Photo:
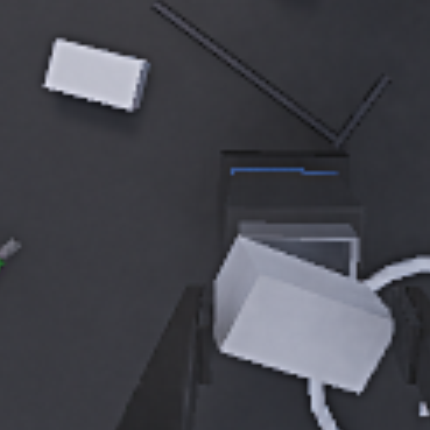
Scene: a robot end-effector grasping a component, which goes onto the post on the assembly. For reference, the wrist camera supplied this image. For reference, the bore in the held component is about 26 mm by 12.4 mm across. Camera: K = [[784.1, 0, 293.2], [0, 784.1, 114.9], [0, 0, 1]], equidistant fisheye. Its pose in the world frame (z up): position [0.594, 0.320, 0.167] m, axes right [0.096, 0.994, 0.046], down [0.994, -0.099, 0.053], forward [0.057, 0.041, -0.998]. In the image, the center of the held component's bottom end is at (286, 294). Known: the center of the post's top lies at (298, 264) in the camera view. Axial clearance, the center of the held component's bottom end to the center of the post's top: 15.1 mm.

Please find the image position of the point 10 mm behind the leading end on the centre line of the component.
(300, 318)

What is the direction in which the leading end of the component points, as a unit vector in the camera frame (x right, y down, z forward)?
[-0.28, -0.23, 0.93]

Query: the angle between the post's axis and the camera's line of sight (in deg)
14°

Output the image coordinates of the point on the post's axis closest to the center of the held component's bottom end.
(302, 282)

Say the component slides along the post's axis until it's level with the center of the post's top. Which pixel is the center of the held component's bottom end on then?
(283, 275)

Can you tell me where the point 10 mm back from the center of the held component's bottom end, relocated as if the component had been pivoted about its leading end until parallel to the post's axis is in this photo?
(288, 310)

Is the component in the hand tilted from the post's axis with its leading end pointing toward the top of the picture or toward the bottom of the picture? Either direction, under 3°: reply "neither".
up

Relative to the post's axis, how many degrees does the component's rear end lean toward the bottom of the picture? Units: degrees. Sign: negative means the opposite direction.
10

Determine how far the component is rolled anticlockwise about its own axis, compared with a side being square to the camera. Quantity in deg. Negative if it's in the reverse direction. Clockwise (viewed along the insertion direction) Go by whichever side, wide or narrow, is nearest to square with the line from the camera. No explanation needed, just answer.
35

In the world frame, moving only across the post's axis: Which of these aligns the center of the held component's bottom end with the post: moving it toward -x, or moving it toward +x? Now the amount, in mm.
-x, 2 mm

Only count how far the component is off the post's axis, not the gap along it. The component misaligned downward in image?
Yes

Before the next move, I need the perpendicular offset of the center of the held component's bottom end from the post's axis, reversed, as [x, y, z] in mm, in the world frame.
[-2.2, 3.3, 0.0]

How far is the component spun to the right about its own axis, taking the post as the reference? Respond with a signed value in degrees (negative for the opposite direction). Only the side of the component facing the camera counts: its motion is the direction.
25

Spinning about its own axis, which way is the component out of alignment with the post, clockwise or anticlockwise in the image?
It's out clockwise.

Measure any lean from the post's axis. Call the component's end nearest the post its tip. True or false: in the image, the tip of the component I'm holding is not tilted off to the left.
False

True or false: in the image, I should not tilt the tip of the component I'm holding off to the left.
True

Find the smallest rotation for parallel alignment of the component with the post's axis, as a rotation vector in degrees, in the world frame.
[12, -12, 0]

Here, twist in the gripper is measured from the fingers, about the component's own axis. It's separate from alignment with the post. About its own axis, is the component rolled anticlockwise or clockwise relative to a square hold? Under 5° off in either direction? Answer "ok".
clockwise

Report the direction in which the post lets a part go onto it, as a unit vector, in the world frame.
[0.00, 0.00, -1.00]

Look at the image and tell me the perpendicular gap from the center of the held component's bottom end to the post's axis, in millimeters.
4 mm
